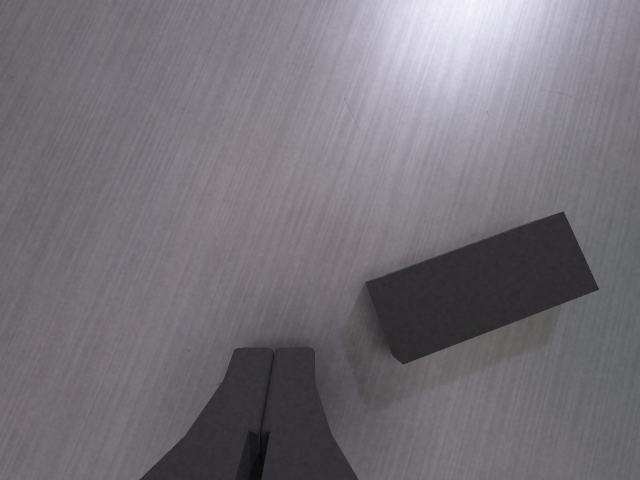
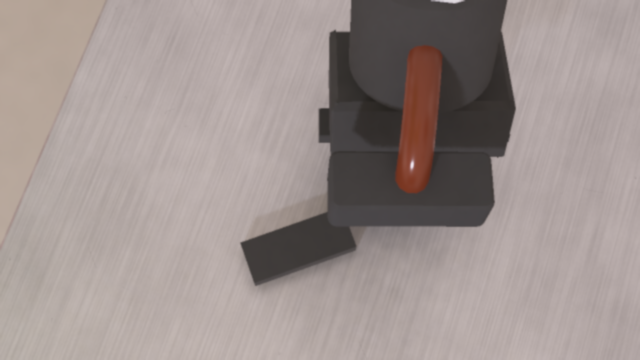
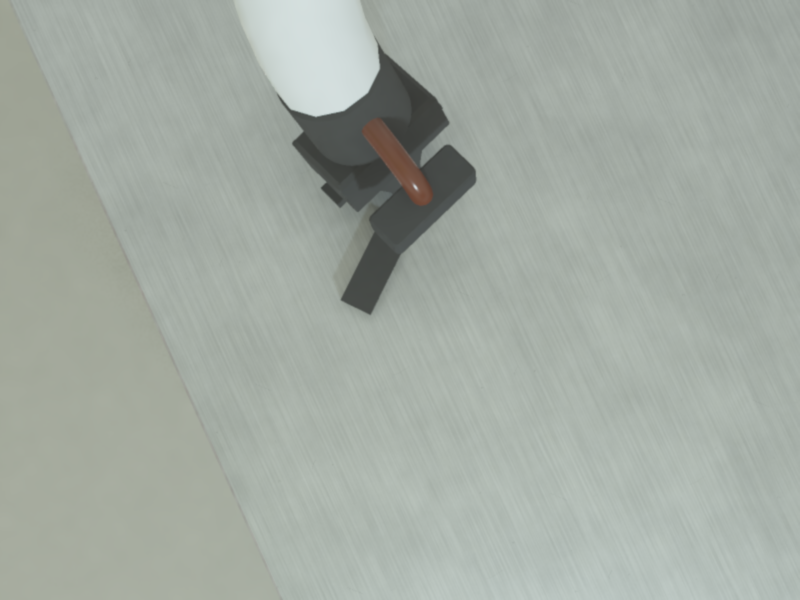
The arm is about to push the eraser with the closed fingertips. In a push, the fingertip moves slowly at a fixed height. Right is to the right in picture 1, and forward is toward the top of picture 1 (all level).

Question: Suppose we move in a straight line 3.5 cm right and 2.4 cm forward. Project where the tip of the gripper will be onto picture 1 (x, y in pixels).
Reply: [396, 290]

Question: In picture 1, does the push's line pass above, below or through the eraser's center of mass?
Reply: Above it

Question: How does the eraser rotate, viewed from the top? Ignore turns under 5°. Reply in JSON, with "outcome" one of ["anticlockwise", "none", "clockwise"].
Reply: {"outcome": "clockwise"}
